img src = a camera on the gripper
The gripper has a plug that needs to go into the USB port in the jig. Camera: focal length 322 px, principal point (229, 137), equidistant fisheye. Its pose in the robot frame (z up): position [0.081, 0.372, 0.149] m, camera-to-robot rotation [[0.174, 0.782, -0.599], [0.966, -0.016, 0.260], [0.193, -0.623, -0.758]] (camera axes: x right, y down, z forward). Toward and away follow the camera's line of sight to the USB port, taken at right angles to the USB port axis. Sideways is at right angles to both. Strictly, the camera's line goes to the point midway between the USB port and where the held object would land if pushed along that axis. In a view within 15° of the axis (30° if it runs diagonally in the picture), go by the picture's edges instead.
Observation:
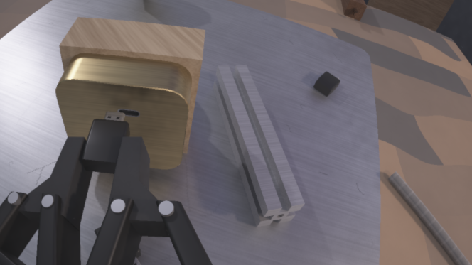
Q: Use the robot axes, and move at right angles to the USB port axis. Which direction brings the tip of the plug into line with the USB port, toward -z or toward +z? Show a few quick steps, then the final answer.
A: Move to the right ≈ 5.2 mm, along [0.16, 0.96, -0.24]
Move away from the viewer ≈ 0.9 mm, along [-0.04, -0.24, -0.97]
z: 5.2 × -0.24 + 0.9 × -0.97 = -2.1 mm
Answer: -z
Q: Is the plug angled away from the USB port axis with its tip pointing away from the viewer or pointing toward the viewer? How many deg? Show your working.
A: If it were straight, the plug would be seen about 49° from end-on
It's seen about 49° from end-on
Its rear end leans 49 - 49 = 0°
Answer: 0°
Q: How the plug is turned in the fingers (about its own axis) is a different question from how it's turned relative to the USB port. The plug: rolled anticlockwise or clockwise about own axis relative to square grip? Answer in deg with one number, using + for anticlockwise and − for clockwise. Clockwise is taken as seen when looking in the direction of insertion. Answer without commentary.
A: -10
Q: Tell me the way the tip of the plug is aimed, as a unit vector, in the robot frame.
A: [-0.99, 0.16, -0.01]
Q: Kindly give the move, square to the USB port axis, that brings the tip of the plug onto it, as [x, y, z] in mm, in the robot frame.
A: [0.8, 4.8, -2.2]
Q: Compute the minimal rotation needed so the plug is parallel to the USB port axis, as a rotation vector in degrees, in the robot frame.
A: [0, 0, 0]
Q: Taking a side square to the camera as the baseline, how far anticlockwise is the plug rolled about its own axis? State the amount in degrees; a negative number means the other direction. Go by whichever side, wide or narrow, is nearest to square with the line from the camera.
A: 17
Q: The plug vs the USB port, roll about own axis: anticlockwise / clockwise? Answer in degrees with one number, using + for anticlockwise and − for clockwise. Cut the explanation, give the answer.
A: 1
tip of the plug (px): (115, 113)
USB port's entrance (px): (128, 112)
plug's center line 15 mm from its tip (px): (107, 142)
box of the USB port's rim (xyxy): [118, 109, 138, 116]
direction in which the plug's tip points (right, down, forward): [-0.02, -0.77, 0.64]
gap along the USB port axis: 3.2 mm
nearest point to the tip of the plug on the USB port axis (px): (127, 118)
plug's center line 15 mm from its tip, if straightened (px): (107, 142)
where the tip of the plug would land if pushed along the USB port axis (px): (117, 107)
